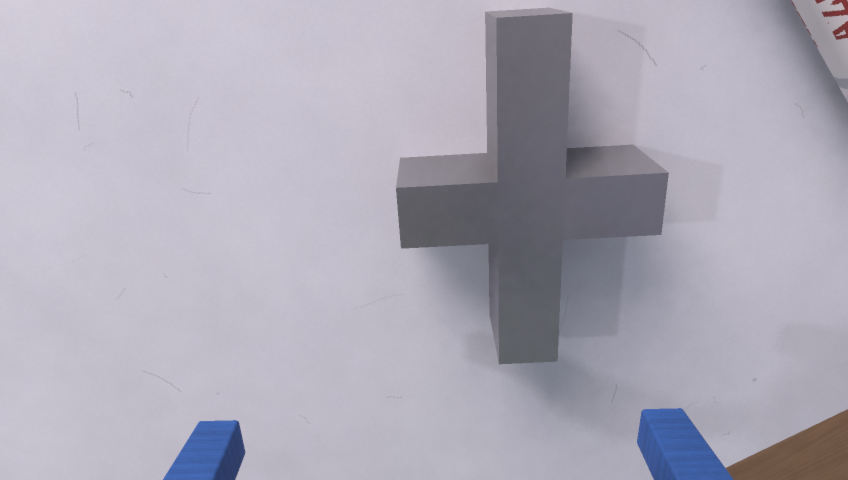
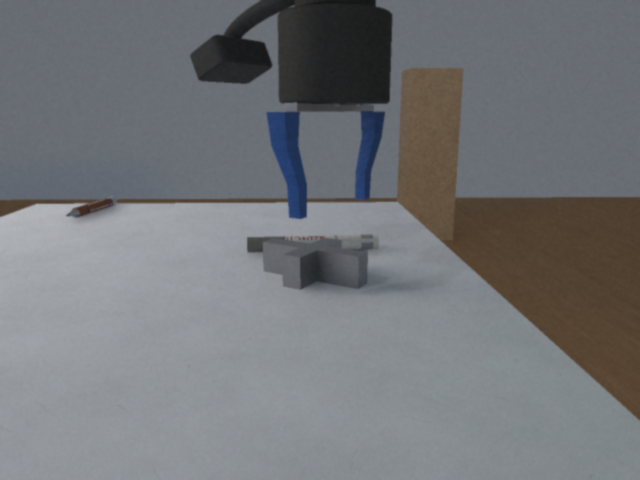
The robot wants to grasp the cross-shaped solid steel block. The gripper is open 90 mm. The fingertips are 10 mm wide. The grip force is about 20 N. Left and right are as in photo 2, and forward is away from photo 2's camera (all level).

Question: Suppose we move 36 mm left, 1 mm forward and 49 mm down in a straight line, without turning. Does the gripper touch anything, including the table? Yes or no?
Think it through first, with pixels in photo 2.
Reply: Path of the gripper's tip: [333, 207] to [288, 265]
Height above the table: 72 mm to 23 mm
After 55 mm, a finger hits the cross-shaped solid steel block at [321, 245].
Answer: Yes
